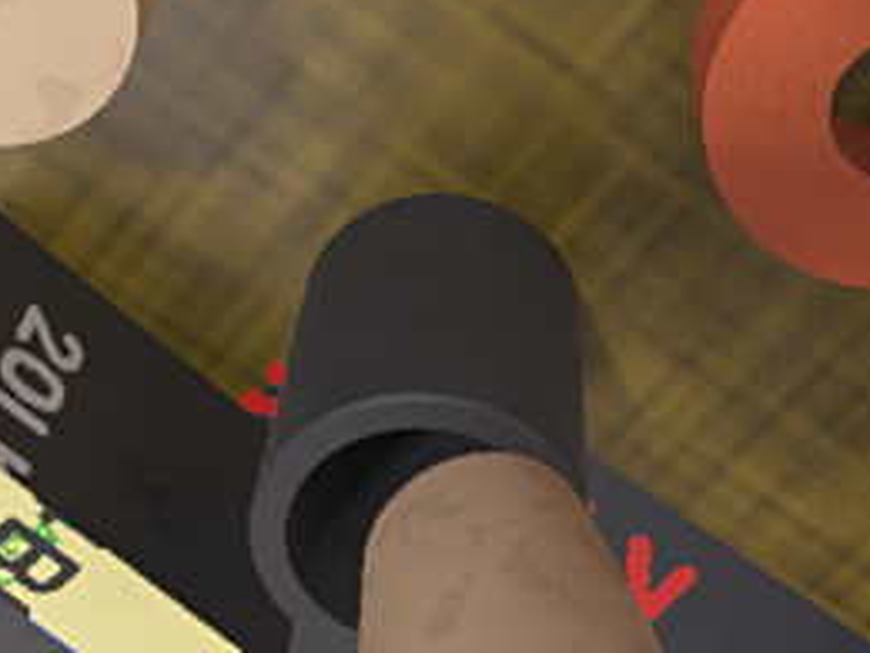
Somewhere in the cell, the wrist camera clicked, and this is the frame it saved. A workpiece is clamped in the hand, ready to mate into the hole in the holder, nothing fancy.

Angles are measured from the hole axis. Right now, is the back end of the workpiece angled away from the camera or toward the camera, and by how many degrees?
Toward the camera, 7 degrees
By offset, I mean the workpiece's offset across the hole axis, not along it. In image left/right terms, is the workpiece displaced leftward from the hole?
No
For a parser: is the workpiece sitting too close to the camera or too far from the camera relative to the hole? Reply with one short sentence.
It is too close to the camera.
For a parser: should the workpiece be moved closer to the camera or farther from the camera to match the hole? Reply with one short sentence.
It should be moved farther from the camera.
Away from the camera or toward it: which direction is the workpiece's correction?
Away from the camera.
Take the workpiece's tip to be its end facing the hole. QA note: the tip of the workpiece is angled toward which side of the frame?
Left
